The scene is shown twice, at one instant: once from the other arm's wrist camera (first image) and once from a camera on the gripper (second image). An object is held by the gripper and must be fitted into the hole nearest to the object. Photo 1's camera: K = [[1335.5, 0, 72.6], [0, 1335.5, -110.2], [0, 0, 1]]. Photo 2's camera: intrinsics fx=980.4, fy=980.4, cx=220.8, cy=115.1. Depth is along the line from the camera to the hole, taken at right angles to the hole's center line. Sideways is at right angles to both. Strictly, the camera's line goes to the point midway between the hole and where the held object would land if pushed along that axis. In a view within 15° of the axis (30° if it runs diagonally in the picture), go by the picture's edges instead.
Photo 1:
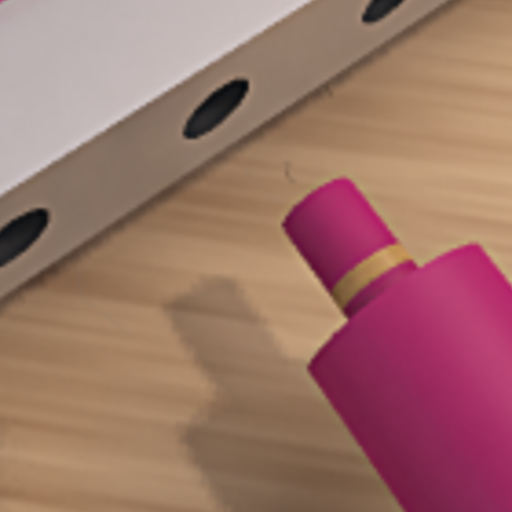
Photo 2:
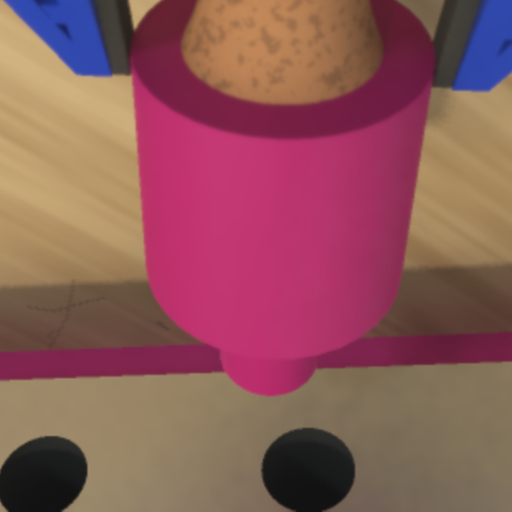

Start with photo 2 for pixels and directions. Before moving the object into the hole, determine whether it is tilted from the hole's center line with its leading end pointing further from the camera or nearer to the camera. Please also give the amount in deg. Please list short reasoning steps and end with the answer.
If it were straight, the object would be seen about 37° from end-on
It's seen about 38° from end-on
Its back end leans 38 - 37 = 1° further from the camera, so its leading end points nearer to the camera
=> nearer, 1°
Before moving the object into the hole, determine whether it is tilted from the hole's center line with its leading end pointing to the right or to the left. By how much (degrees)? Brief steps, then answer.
Leading end at [269, 357]
50 mm back along its center line: [281, 67]
If it were straight, that would be at [237, 74]
The difference has a component of 44.5 px to the right
At about 9.13 px/mm, that's 44.5 / 9.13 = 4.9 mm
Its back end leans asin(4.9 / 50) = 6° that way, so its leading end points to the left
=> left, 6°
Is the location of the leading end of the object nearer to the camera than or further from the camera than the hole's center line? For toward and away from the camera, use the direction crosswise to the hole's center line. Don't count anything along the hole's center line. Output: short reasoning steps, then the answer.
Photo 2: leading end at [269, 357], hole at [308, 468]
Photo 1: leading end at [315, 203], hole at [216, 108]
Let g be the gap along the axis, d the offset away from photo 2's camera, and s the offset to the right in photo 2
s ≈ -4.1 mm
In photo 2 it looks 15.1 mm out along the axis: 0.51 g + 0.86 d + 0.02 s = 15.1
In photo 1 it looks 21.6 mm out along the axis: 0.94 g + 0.31 d - 0.13 s = 21.6
Solving: g = 20.6 mm, d = 5.4 mm
=> further
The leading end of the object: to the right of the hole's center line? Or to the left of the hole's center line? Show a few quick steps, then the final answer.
Leading end at [269, 357], hole at [308, 468]
Gap along the axis ≈ 20.7 mm
Pushed straight in, it lands at [278, 439]
Its miss has a component of 26.8 px to the left
Scale that way ≈ 6.57 px/mm
Offset = 26.8 / 6.57 = 4.1 mm
=> left
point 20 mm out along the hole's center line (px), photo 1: [297, 199]
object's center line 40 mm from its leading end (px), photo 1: [480, 424]
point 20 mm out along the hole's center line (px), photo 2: [301, 389]
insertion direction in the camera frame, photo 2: [0.10, 0.77, 0.63]
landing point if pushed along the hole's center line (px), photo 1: [232, 111]
